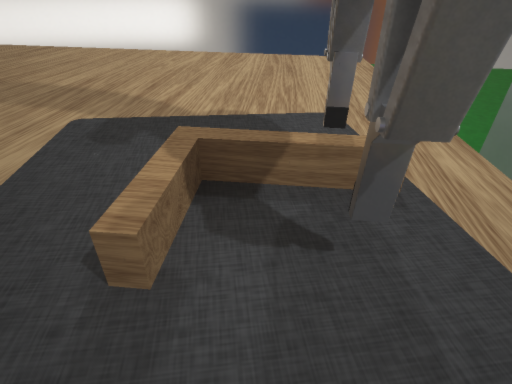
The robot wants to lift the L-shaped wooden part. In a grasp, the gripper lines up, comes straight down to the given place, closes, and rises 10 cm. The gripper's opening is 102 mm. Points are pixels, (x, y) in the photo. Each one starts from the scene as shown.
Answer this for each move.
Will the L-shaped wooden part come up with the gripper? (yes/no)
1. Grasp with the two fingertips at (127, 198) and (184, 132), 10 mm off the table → no
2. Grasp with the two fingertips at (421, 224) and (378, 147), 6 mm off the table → yes
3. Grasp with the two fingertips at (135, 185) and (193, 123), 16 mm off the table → no
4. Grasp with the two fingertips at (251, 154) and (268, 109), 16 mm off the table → no
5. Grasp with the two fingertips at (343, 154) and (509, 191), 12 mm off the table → no
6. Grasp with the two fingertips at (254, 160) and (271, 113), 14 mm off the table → no
